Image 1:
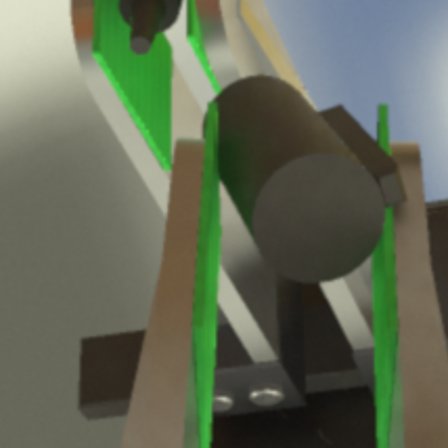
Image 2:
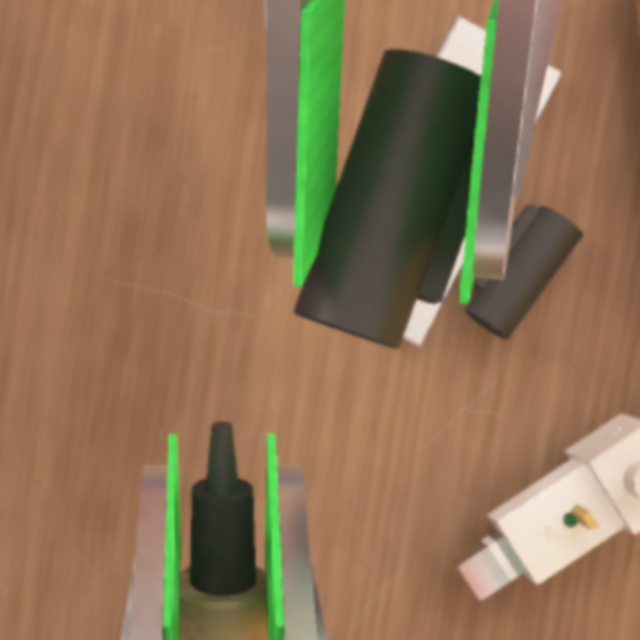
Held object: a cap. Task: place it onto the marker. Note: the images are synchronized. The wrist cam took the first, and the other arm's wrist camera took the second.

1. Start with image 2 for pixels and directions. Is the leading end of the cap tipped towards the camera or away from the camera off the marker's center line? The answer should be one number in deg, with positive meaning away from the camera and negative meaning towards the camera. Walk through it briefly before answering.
If it were straight, the cap would be seen about 72° from end-on
It's seen about 91° from end-on
Its rear end leans 91 - 72 = 19° away from the camera, so its leading end points towards the camera
So: -19
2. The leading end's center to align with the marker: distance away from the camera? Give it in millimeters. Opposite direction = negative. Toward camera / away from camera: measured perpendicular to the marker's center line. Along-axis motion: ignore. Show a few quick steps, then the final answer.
Image 2: leading end at x=345, y=332, marker at x=221, y=425
Image 1: leading end at x=257, y=129, marker at x=140, y=46
Let g be the gap along the axis, d the offset away from image 2's camera, and s the offset to the right in image 2
s ≈ 13.1 mm
In image 2 it looks 9.5 mm out along the axis: 0.93 g + 0.37 d - 0.02 s = 9.5
In image 1 it looks 5.5 mm out along the axis: 0.57 g - 0.74 d - 0.35 s = 5.5
Solving: g = 12.2 mm, d = -4.2 mm
So: 4.2
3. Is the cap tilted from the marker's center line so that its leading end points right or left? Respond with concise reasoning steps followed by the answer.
Leading end at x=345, y=332
20 mm back along its center line: x=410, y=146
If it were straight, that would be at x=350, y=137
The difference has a component of 64.5 px right
At about 10.06 px/mm, that's 64.5 / 10.06 = 6.4 mm
Its rear end leans asin(6.4 / 20) = 19° that way, so its leading end points left
So: left
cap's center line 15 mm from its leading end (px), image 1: x=287, y=173
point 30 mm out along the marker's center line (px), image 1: x=97, y=225
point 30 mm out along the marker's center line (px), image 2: x=219, y=152
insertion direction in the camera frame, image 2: [0.01, 0.93, 0.36]
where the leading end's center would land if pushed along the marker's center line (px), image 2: x=342, y=441
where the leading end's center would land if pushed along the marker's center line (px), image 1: x=265, y=62
